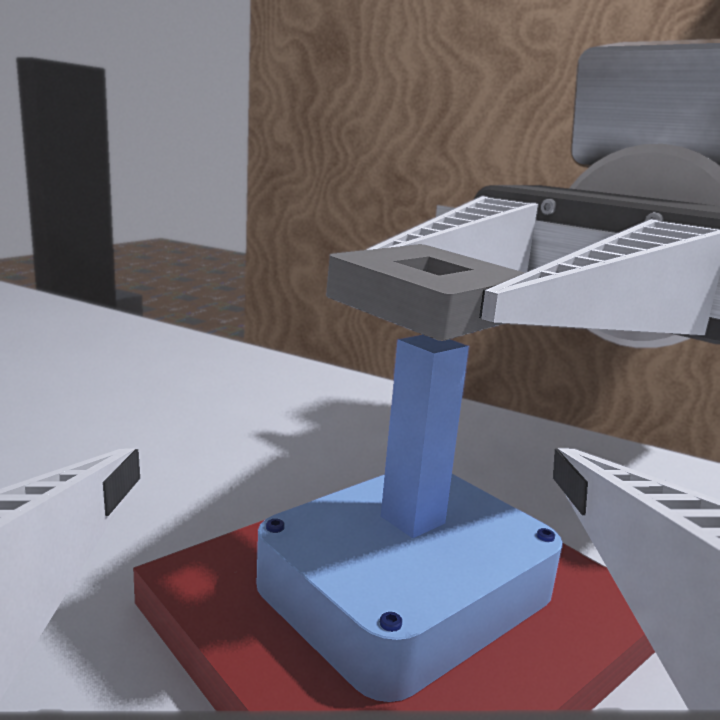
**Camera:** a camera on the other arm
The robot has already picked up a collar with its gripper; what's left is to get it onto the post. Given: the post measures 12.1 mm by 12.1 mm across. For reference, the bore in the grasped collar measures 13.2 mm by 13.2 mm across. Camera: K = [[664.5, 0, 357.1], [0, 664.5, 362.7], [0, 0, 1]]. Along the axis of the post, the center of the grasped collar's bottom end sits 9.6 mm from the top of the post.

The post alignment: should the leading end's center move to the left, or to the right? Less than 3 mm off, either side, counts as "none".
none

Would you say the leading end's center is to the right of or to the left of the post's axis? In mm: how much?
left, 2 mm

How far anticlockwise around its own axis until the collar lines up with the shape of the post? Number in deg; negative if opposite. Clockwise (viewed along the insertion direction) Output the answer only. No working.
-5

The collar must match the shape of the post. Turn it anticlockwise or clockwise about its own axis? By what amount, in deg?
clockwise, 5 degrees

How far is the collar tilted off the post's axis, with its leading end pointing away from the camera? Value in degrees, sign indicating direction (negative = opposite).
2

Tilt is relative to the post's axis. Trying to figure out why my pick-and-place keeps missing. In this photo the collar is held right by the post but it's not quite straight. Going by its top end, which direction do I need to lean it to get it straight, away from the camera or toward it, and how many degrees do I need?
Away from the camera, 2°

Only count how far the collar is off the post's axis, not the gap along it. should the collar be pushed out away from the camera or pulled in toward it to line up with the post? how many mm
pushed out away from the camera, 4 mm

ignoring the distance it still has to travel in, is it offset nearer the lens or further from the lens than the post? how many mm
nearer the lens, 4 mm
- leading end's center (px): (427, 306)
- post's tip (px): (433, 342)
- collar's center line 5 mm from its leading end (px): (430, 285)
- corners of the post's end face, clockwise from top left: (397, 339), (432, 332), (468, 345), (434, 353)
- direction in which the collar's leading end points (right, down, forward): [-0.11, 0.92, 0.37]
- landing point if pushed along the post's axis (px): (422, 346)
